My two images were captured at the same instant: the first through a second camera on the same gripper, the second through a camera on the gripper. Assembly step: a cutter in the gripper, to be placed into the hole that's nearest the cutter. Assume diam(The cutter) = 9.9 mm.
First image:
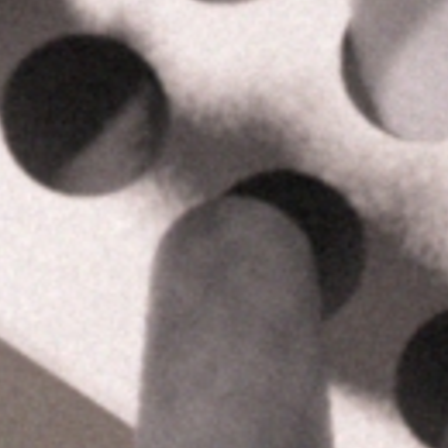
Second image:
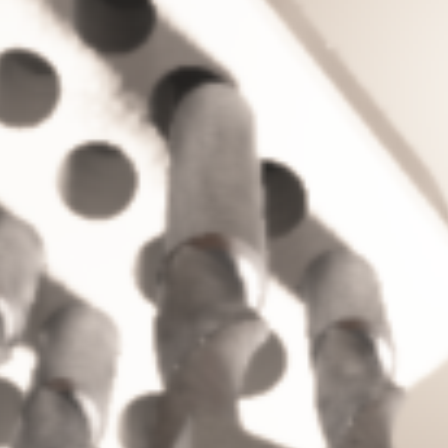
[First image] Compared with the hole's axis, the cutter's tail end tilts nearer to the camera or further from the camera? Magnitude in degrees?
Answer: Nearer, 2°
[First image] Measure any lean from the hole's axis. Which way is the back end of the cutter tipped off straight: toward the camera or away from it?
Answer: The back end is tipped toward the camera.
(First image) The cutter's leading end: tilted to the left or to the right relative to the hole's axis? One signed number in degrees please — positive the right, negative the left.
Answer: 1
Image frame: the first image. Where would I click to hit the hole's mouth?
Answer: [282, 251]
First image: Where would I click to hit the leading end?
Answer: [233, 274]
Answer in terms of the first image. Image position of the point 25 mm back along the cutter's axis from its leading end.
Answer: [233, 406]
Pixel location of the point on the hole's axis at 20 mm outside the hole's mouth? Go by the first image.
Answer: [293, 359]
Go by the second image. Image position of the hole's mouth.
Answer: [190, 107]
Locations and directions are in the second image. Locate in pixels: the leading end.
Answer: [215, 122]
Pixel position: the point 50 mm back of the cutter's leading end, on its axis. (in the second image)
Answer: [212, 295]
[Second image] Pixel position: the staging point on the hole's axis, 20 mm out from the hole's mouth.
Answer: [186, 156]
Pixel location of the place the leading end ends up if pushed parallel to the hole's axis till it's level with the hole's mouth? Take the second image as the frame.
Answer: [215, 113]
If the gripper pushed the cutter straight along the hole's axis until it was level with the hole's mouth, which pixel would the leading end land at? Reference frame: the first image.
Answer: [232, 253]
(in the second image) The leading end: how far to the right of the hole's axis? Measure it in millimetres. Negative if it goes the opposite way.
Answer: 3.0
